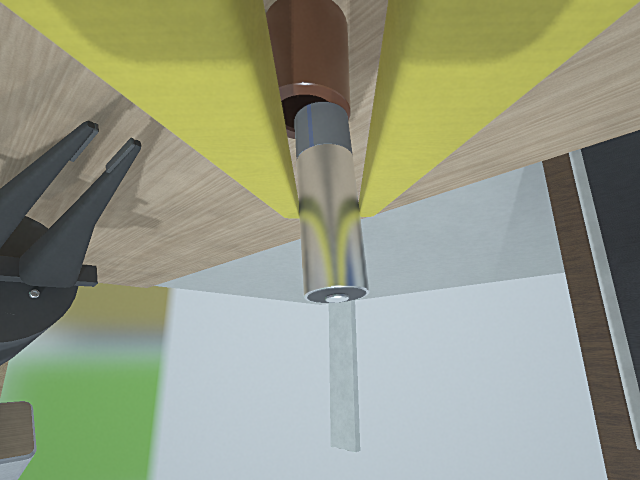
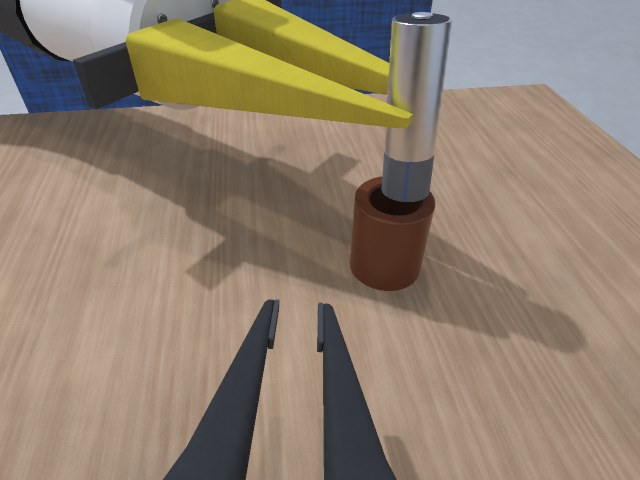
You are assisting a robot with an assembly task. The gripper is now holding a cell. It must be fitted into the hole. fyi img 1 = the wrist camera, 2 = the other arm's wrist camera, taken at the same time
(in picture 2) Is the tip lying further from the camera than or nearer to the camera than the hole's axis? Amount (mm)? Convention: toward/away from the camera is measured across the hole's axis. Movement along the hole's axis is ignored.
5.0 mm further
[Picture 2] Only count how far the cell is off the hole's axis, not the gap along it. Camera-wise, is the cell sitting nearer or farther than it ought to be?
farther
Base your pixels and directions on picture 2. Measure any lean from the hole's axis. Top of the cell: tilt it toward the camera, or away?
Toward
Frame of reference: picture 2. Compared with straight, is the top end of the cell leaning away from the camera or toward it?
Away
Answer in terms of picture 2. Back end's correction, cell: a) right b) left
a
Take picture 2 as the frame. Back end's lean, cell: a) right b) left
b
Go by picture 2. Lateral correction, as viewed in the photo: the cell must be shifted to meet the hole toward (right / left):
Left
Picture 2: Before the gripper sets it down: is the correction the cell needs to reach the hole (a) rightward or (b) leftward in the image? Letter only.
b
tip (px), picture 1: [321, 120]
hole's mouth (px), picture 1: [305, 115]
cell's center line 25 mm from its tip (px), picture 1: [326, 175]
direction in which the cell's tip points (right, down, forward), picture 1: [-0.07, -0.92, 0.38]
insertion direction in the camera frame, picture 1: [-0.01, -0.96, 0.29]
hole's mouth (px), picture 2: [395, 198]
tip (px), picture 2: [405, 190]
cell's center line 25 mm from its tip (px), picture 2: [410, 137]
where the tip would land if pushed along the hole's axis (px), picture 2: [405, 192]
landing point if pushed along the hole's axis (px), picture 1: [321, 117]
